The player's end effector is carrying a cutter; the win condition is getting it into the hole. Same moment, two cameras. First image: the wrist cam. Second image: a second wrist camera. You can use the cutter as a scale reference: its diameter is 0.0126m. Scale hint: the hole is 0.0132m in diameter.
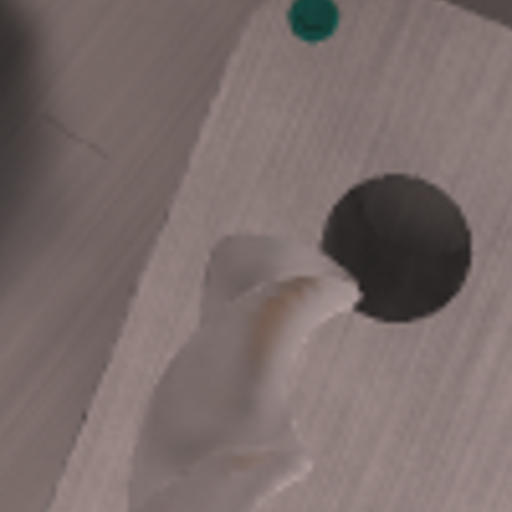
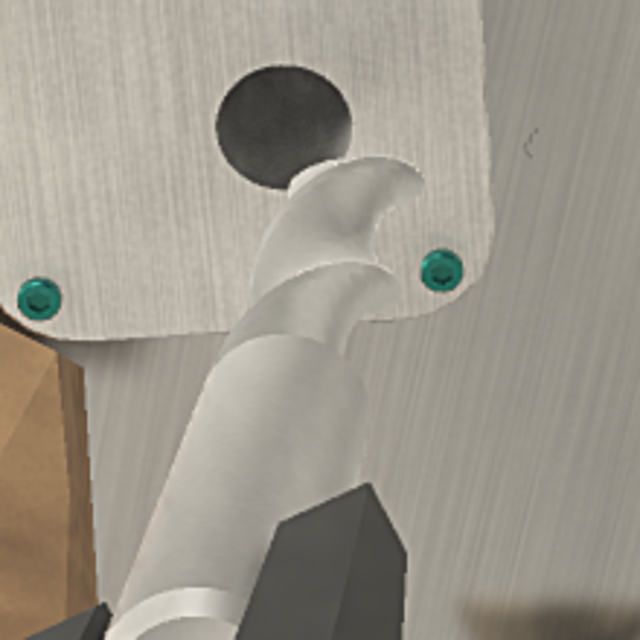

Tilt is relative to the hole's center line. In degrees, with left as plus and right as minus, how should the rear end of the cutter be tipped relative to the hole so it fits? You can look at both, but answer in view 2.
-5.0°
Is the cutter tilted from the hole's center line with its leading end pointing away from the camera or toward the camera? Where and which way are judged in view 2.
Away
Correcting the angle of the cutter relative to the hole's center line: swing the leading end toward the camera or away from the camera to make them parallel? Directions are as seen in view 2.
Toward
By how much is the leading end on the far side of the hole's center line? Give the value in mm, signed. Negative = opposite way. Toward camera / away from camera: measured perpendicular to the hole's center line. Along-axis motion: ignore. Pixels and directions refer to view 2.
-1.8
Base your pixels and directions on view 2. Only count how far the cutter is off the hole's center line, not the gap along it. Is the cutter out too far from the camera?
No
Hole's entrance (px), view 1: (396, 248)
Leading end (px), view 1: (286, 273)
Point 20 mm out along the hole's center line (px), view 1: (368, 300)
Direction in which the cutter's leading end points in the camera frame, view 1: [-0.02, -0.27, 0.96]
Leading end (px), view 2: (356, 186)
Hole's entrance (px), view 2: (284, 127)
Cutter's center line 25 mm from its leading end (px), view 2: (331, 267)
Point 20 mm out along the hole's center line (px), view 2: (279, 213)
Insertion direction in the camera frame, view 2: [-0.08, -0.37, 0.92]
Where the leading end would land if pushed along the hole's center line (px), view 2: (356, 112)
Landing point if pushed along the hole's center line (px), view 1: (316, 229)
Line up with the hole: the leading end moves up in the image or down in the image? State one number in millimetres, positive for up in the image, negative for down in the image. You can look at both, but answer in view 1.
-1.7
